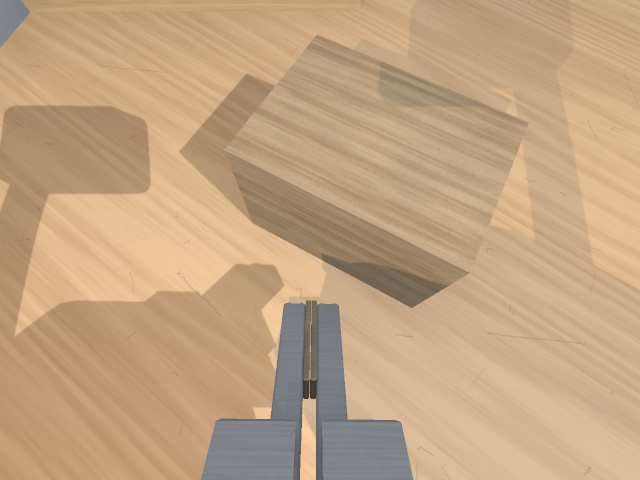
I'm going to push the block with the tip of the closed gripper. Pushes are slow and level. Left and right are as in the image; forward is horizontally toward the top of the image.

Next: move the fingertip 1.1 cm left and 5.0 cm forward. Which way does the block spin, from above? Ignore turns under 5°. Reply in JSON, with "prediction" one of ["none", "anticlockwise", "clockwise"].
{"prediction": "clockwise"}

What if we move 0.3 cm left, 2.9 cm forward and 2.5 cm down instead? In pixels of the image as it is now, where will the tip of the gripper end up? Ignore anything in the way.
[305, 254]

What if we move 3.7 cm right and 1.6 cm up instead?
[434, 301]

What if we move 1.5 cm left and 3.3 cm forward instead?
[272, 220]
